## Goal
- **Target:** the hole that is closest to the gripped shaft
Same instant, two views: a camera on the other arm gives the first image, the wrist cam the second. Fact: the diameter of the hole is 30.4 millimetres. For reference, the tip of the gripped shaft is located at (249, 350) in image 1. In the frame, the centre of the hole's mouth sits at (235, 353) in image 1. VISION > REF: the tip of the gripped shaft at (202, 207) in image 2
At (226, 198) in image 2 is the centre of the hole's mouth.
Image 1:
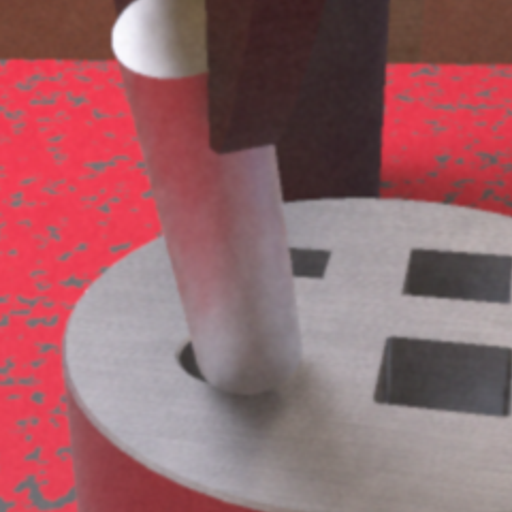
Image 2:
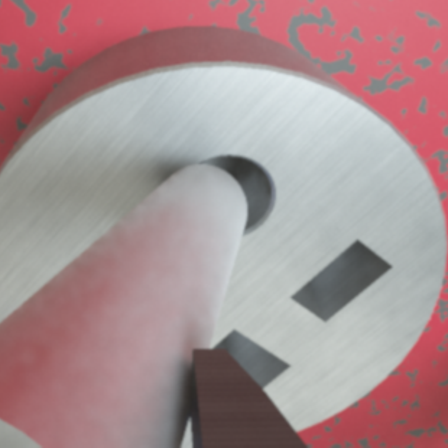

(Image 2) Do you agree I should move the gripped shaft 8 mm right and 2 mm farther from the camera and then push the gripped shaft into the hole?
No. Swing the gripped shaft's rear end 12 deg right and 20 deg farther from the camera, pivoting on its tip. Then make that move, and guide it straight in.
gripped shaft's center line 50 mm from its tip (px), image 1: (223, 224)
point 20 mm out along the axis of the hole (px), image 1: (234, 288)
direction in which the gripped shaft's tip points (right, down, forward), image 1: [0.19, 0.58, 0.79]
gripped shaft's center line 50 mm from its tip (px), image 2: (158, 275)
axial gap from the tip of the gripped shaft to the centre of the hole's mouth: 6 mm
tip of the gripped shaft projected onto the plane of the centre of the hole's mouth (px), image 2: (200, 197)
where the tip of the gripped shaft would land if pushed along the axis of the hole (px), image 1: (249, 368)
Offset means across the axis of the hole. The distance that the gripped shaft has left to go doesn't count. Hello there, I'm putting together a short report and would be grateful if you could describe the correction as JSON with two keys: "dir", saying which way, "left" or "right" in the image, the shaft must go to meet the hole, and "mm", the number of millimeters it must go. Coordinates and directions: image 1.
{"dir": "left", "mm": 4}
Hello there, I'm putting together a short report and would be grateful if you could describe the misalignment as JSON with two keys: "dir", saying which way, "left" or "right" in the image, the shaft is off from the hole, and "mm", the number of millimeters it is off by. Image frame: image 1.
{"dir": "right", "mm": 4}
